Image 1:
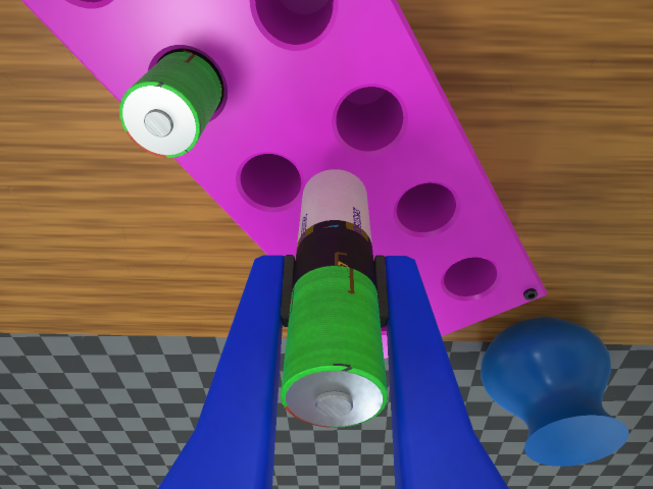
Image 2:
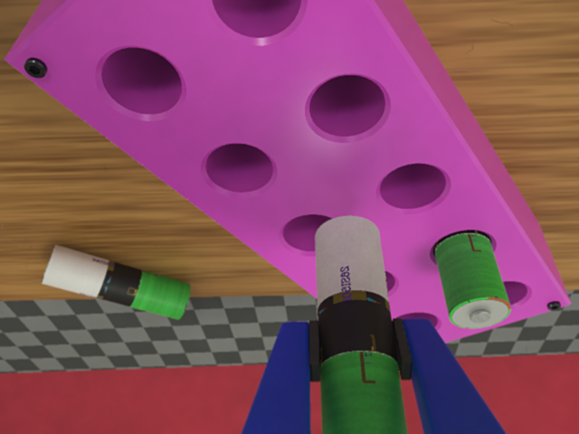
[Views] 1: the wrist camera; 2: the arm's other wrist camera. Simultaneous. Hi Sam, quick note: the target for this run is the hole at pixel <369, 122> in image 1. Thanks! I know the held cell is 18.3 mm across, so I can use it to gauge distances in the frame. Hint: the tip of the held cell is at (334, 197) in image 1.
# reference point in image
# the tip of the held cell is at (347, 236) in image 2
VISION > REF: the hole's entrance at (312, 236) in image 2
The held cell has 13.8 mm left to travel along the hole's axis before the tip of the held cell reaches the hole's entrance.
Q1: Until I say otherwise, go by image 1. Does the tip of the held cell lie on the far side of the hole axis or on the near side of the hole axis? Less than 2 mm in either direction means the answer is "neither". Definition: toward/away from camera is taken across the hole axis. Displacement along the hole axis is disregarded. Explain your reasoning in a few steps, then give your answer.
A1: Image 1: tip at (334, 197), hole at (369, 122)
Image 2: tip at (347, 236), hole at (312, 236)
Let g be the gap along the axis, d the offset away from image 1's camera, and s the offset to the right in image 1
s ≈ -11.3 mm
In image 1 it looks 18.6 mm out along the axis: 0.38 g + 0.92 d + 0.1 s = 18.6
In image 2 it looks 0.2 mm out along the axis: 0.78 g - 0.63 d + 0.06 s = 0.2
Solving: g = 13.8 mm, d = 15.7 mm
So: far side
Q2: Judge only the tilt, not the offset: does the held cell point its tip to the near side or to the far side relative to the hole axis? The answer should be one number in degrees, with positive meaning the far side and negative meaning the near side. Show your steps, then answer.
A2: If it were straight, the held cell would be seen about 32° from end-on
It's seen about 32° from end-on
Its rear end leans 32 - 32 = 0°
So: 0
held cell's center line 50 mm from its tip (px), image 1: (334, 332)
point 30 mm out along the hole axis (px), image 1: (377, 172)
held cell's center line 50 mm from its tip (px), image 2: (362, 410)
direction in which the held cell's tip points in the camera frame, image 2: [0.00, -0.75, 0.66]
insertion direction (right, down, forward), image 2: [0.00, -0.75, 0.66]
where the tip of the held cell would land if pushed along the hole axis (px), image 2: (343, 200)
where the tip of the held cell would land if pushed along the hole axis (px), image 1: (334, 173)
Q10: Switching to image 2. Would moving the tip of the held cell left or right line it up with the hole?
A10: left
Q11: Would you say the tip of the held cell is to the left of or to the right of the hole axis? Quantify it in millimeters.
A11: right, 10.5 mm
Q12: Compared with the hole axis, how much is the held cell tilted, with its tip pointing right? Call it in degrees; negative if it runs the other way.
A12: 0
